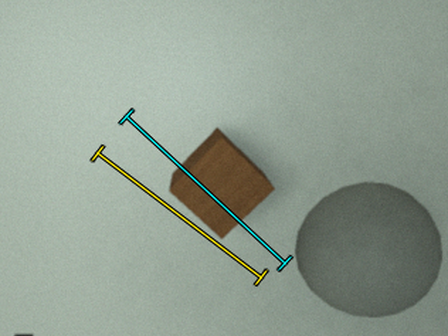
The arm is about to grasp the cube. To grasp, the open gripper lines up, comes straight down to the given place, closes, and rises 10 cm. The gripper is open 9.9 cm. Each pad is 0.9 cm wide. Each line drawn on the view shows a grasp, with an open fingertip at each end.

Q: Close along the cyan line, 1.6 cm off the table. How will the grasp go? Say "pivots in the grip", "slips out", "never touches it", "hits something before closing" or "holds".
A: holds
